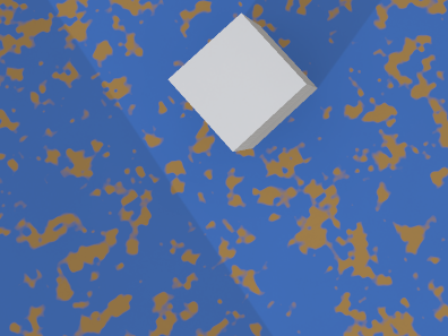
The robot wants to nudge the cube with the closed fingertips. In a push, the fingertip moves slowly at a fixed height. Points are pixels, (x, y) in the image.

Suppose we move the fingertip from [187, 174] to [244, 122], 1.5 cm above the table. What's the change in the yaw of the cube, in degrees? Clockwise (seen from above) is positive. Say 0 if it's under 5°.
-29
